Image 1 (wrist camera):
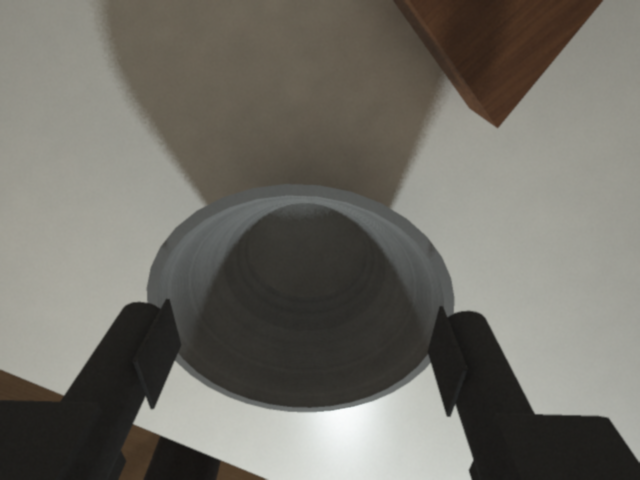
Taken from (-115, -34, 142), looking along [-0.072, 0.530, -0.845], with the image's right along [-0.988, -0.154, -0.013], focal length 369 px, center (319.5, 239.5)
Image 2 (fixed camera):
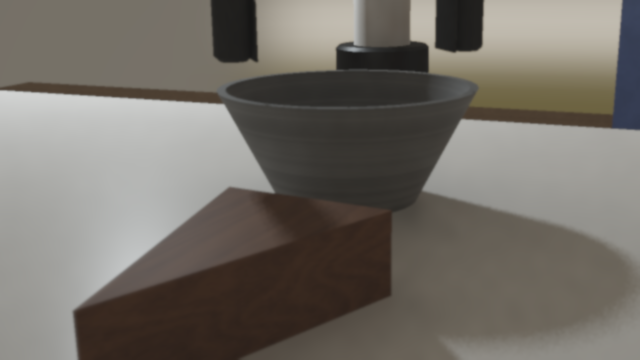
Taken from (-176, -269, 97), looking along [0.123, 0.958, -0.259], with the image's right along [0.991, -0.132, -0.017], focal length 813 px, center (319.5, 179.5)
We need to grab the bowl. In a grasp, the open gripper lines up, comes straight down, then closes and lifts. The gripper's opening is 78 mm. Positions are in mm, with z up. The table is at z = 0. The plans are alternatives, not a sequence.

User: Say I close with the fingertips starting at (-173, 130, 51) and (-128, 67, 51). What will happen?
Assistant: The fingers miss it, and close on air.

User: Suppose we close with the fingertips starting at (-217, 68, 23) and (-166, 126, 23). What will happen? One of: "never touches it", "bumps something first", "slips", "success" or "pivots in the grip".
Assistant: never touches it
